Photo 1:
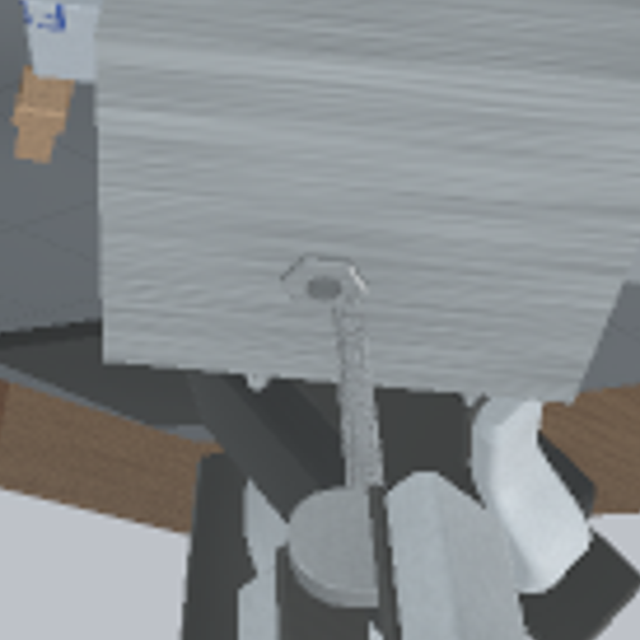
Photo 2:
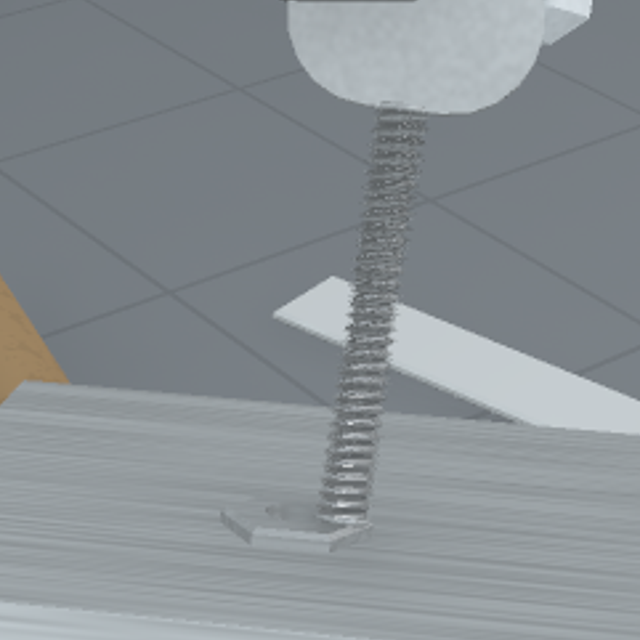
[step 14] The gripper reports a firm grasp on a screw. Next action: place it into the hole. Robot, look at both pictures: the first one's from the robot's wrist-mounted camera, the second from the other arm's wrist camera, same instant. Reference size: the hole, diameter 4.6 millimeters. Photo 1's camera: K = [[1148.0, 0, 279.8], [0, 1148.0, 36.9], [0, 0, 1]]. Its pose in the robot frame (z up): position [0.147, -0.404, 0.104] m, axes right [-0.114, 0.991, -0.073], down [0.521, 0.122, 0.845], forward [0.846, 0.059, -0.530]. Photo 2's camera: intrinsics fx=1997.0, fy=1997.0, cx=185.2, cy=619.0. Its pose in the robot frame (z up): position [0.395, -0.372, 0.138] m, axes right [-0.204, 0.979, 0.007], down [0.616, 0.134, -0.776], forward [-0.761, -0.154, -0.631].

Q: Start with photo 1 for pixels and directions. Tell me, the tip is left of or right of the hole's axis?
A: right
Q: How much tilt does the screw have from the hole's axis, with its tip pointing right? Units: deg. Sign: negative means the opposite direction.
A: -4
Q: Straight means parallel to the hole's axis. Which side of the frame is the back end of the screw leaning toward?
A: Right
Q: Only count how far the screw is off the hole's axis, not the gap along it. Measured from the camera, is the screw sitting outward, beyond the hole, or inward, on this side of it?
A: Outward
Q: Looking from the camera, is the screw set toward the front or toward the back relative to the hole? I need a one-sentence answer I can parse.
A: It is set toward the back.
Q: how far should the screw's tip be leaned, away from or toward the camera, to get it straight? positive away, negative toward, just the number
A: -10°
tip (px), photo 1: (347, 308)
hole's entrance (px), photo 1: (323, 288)
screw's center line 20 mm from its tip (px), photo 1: (360, 435)
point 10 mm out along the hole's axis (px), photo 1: (322, 357)
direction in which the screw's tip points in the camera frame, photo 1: [-0.02, -0.48, 0.88]
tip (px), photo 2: (341, 522)
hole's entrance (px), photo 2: (297, 512)
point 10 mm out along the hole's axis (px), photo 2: (308, 374)
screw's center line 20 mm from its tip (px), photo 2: (384, 229)
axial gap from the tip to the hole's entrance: 0.5 mm
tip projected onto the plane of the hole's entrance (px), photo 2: (341, 528)
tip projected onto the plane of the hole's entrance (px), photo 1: (347, 305)
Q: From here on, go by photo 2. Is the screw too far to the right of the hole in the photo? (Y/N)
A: Y
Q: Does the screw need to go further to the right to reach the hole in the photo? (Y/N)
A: N
